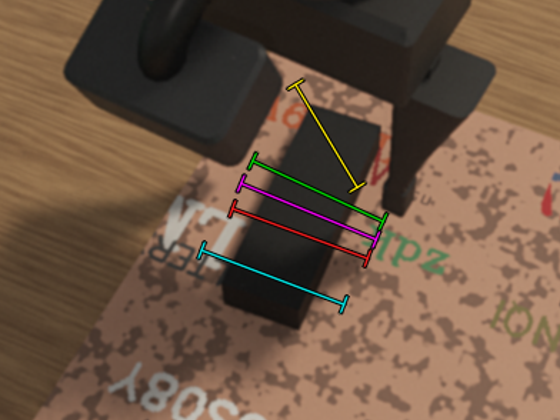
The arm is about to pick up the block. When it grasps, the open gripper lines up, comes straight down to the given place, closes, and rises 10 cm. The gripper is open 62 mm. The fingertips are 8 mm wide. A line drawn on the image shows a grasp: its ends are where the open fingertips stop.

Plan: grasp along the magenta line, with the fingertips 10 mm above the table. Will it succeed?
Yes
